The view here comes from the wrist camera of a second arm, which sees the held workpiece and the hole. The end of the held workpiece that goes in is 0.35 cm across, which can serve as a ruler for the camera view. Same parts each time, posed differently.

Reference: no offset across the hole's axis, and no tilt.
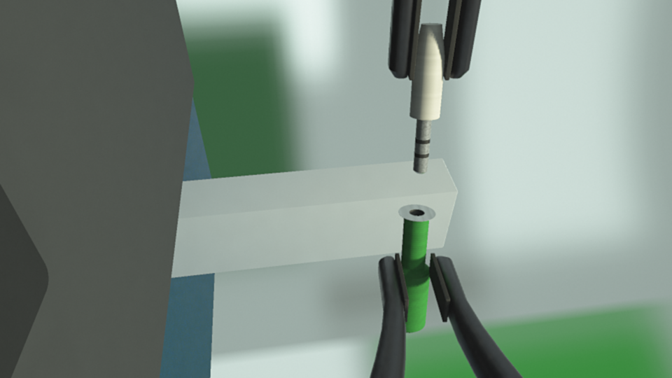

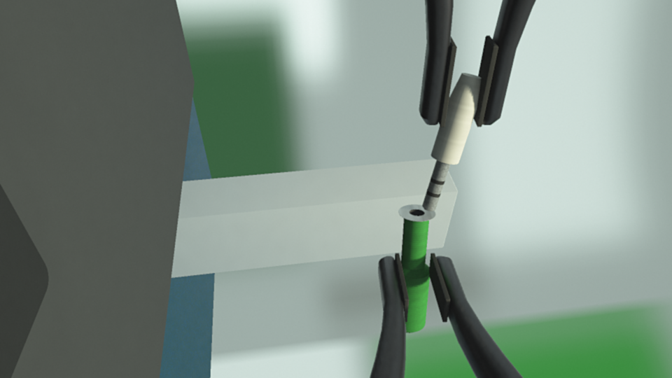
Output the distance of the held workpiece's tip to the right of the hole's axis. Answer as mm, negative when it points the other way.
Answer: +3

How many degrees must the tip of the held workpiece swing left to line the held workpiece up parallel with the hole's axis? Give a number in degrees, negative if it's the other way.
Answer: -12

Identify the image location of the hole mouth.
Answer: [416, 212]

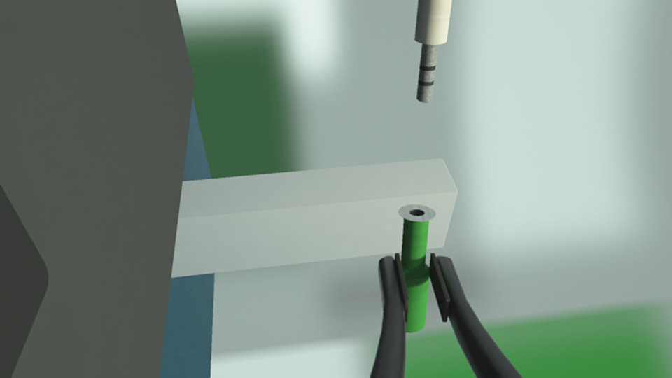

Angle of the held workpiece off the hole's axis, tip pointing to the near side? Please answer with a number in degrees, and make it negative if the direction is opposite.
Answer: -8

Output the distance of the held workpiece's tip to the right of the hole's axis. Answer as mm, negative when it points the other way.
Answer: 0

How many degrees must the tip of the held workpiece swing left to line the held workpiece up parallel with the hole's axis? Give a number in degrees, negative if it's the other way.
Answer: -2

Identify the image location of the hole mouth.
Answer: [416, 212]

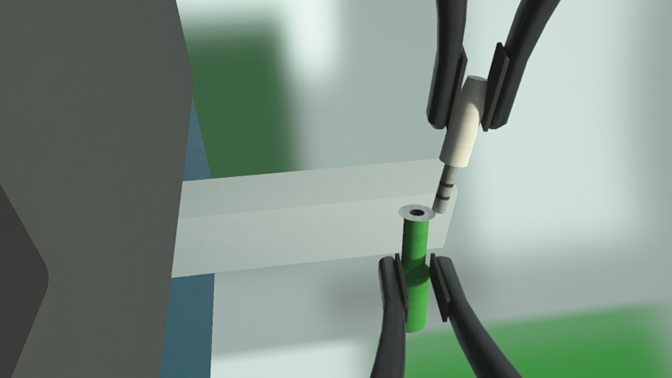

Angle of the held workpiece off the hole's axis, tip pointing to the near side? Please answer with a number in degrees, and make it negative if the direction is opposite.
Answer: 0

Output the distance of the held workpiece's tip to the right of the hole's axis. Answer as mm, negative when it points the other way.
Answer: +5

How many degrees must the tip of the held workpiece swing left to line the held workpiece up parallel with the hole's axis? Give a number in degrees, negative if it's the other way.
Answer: -10

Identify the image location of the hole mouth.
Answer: [416, 212]

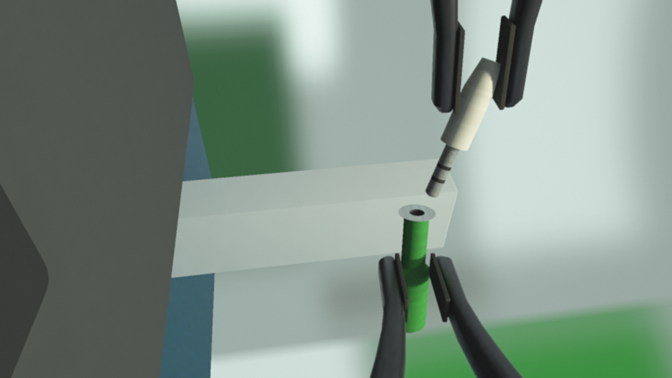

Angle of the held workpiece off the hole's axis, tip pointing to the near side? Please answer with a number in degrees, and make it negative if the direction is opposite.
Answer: +4

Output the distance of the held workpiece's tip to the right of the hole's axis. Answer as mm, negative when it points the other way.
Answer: +3

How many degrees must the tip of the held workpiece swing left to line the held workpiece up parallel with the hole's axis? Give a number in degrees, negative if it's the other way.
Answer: -18

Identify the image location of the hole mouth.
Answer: [416, 212]

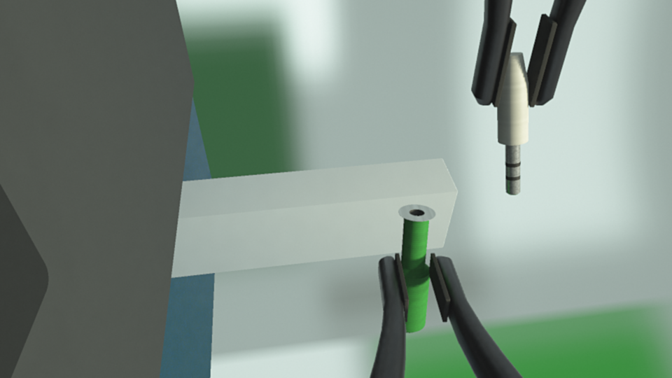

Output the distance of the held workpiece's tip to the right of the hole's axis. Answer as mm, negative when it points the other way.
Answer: +23

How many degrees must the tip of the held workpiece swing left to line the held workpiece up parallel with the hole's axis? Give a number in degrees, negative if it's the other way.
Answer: +9

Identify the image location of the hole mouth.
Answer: [416, 212]
